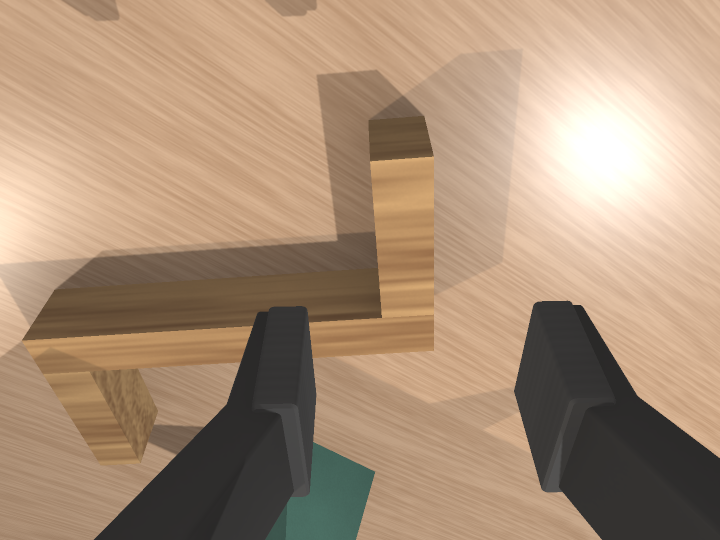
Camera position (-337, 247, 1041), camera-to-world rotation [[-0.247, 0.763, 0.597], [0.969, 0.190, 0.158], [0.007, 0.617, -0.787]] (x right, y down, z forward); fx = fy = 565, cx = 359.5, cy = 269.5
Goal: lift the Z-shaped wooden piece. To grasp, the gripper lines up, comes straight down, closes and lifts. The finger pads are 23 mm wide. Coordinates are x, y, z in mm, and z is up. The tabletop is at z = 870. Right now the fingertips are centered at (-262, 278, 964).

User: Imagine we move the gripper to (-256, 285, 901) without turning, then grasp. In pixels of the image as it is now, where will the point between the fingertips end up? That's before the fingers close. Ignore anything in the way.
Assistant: (414, 209)

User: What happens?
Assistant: The fingers miss it, and close on air.

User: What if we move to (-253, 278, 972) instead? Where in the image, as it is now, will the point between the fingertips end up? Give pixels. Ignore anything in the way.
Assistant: (406, 413)

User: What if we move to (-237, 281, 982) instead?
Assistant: (399, 507)

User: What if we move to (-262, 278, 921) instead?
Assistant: (402, 228)

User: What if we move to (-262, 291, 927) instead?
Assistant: (453, 251)
